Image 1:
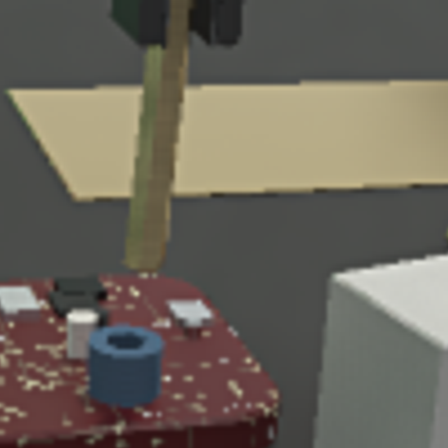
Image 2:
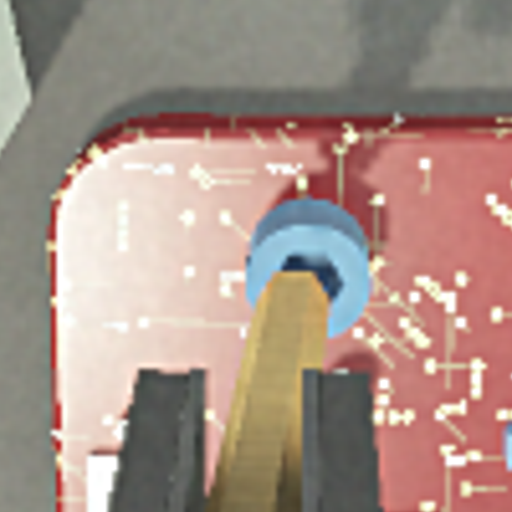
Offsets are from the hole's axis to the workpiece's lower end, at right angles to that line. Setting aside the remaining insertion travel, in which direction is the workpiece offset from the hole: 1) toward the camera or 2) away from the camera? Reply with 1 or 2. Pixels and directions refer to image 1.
1

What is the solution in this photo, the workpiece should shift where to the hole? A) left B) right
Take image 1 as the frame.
A

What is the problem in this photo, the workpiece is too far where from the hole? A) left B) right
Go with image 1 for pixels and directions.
B

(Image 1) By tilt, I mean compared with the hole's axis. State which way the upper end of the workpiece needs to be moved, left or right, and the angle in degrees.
Left, 3 degrees
